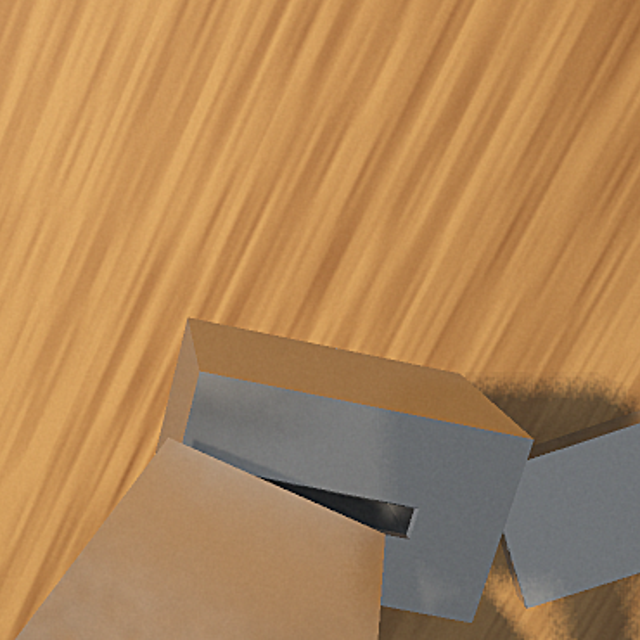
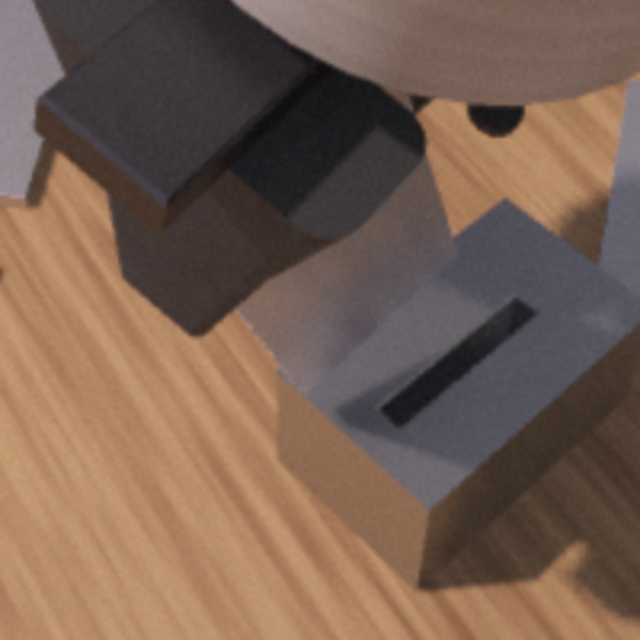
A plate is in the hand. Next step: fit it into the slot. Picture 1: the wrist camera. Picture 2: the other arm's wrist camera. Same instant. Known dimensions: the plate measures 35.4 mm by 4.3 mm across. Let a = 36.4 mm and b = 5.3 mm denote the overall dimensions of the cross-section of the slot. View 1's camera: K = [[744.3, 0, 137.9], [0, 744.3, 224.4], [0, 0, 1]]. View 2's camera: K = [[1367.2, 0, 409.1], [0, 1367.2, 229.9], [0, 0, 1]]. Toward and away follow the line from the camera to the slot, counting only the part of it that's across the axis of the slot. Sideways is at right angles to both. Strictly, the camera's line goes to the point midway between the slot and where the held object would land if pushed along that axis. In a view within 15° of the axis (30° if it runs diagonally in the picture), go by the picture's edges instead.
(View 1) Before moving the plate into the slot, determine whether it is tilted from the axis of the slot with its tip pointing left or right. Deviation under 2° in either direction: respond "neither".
Right

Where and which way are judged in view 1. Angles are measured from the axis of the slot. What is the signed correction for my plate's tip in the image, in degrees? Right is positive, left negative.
-18°

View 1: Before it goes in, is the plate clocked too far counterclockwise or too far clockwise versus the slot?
clockwise

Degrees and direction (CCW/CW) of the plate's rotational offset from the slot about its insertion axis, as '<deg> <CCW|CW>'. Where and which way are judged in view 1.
4 CW

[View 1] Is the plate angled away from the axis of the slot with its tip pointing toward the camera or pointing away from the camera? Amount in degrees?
Away, 9°

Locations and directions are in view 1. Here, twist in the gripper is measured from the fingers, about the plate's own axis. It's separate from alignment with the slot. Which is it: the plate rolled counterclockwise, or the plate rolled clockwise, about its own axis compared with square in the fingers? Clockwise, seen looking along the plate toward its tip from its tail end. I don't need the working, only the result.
Clockwise

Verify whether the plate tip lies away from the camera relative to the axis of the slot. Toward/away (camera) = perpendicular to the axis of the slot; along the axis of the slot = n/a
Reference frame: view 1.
No

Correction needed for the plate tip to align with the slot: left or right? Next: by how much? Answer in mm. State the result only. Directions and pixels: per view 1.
Right, 6.8 mm

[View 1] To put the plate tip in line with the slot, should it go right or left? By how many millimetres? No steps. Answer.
Right, 6.8 mm
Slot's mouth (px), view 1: (315, 504)
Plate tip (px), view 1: (268, 494)
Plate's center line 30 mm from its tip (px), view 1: (222, 614)
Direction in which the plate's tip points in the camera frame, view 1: [0.34, -0.14, 0.93]
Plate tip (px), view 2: (374, 316)
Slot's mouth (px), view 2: (460, 357)
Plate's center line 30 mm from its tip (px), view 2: (338, 247)
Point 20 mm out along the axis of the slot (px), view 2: (471, 290)
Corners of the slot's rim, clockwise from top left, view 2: (378, 407), (516, 294), (537, 311), (400, 426)
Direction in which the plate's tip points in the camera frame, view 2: [0.15, 0.40, 0.90]
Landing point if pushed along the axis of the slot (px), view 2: (370, 371)
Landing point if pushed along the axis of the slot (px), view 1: (252, 444)
